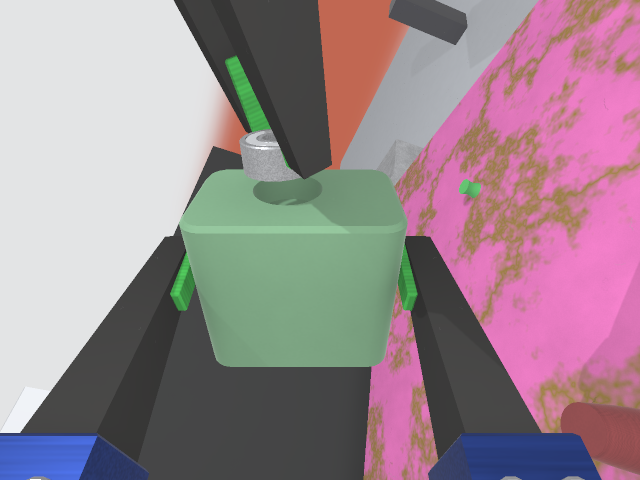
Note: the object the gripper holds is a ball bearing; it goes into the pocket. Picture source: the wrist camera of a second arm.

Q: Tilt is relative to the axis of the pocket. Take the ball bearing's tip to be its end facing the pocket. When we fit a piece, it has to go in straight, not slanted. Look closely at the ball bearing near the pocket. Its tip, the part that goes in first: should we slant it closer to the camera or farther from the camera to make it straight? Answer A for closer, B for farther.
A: B
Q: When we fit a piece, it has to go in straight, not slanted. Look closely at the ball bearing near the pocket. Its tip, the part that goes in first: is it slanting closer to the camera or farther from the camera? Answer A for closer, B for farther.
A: A
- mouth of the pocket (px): [287, 188]
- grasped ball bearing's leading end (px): [279, 168]
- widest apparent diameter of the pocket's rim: 70 px
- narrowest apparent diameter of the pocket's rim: 31 px
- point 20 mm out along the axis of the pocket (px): [283, 105]
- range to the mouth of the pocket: 8.8 cm
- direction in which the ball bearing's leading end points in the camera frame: [0.03, 0.85, 0.53]
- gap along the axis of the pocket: 6 mm
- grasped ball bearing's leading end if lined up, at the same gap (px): [286, 166]
